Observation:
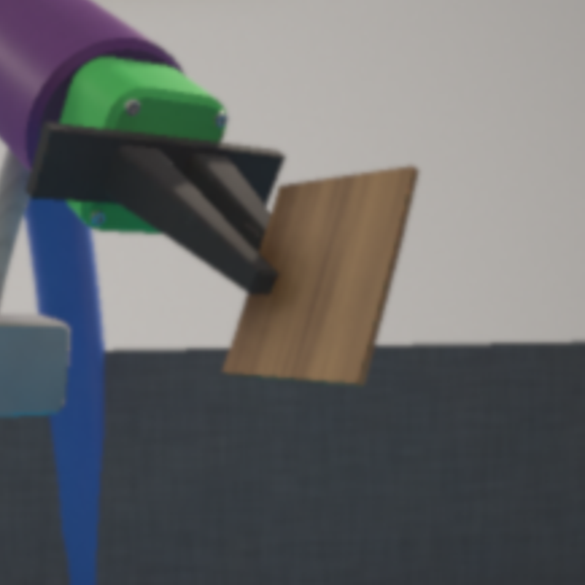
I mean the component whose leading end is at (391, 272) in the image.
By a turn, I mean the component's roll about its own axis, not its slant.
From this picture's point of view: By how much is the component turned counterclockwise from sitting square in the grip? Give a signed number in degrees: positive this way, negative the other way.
-22
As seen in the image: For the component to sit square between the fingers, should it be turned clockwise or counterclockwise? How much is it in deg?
counterclockwise, 22°
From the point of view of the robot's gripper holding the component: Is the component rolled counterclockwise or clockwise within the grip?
counterclockwise
